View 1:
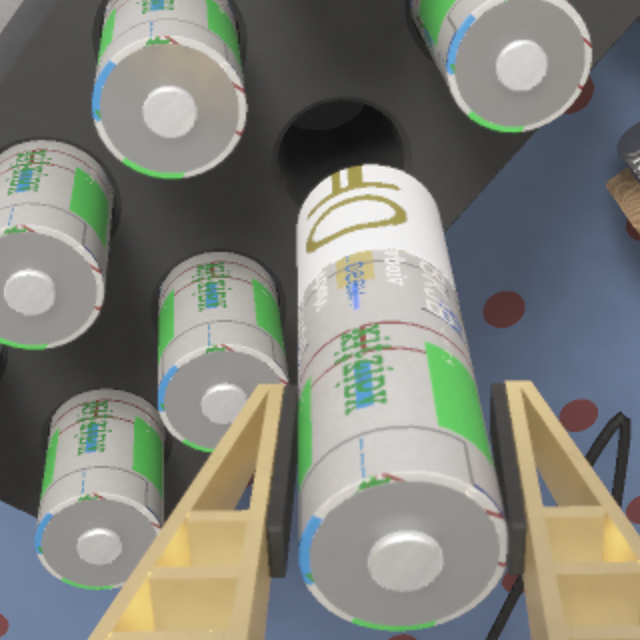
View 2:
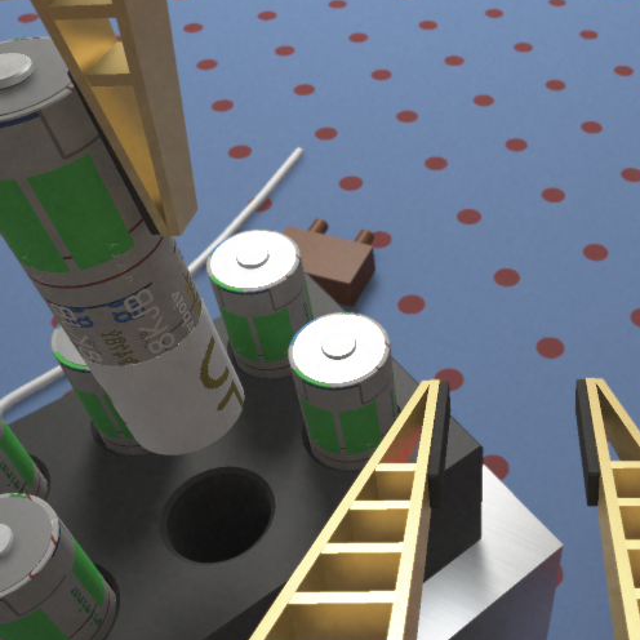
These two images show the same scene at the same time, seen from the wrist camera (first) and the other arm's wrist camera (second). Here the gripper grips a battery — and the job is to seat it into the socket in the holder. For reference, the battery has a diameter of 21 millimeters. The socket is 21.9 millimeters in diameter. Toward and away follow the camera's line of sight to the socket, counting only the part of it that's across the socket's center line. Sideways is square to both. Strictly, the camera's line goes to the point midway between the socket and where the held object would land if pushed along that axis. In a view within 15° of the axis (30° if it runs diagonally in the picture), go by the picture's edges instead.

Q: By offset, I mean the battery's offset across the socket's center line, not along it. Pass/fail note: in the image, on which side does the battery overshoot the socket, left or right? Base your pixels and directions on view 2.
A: Right
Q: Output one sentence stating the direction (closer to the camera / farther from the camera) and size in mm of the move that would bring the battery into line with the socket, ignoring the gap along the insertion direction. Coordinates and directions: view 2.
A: Move it 2.7 mm closer to the camera.
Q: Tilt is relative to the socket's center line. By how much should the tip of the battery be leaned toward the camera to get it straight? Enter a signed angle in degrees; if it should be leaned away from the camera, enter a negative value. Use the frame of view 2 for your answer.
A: -3°
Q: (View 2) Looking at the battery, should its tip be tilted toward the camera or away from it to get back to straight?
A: away
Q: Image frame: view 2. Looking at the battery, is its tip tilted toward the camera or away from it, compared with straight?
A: toward
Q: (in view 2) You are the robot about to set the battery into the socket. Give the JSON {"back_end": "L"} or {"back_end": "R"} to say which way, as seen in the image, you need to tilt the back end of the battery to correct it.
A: {"back_end": "R"}
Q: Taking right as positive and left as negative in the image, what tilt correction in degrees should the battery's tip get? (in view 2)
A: -4°
